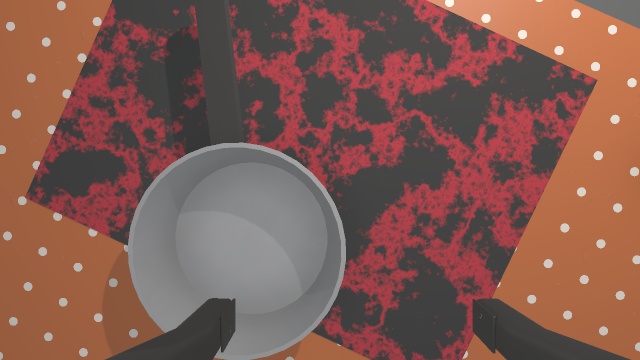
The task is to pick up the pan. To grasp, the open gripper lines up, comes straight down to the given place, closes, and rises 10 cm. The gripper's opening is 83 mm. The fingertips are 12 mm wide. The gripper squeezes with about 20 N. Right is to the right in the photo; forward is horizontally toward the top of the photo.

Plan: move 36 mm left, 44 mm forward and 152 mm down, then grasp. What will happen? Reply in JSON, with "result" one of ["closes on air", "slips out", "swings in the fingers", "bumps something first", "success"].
{"result": "swings in the fingers"}

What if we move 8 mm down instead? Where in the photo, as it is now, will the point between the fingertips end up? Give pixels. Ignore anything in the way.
(351, 306)

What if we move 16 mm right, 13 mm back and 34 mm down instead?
(382, 311)

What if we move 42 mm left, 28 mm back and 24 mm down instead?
(249, 357)
